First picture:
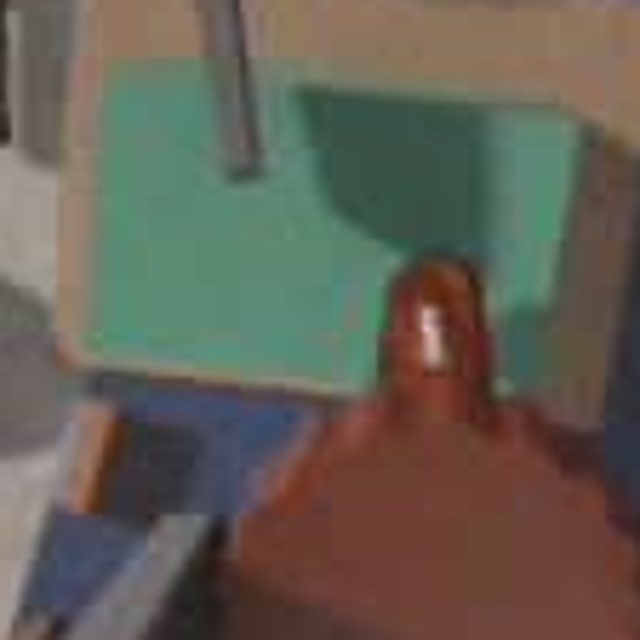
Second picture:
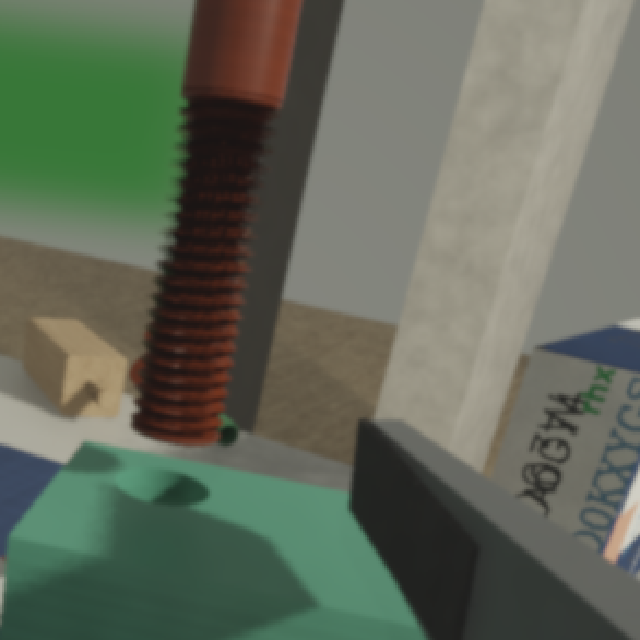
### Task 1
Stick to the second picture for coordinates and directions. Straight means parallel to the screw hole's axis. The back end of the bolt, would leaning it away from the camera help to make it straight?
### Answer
No
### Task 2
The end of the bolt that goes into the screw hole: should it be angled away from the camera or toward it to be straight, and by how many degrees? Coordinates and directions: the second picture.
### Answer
Away from the camera, 4°
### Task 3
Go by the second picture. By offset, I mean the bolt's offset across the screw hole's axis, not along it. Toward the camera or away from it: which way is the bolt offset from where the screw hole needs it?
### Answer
Toward
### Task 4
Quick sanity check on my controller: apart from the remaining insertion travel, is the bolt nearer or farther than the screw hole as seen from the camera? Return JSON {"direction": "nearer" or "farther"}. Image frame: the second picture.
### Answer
{"direction": "nearer"}
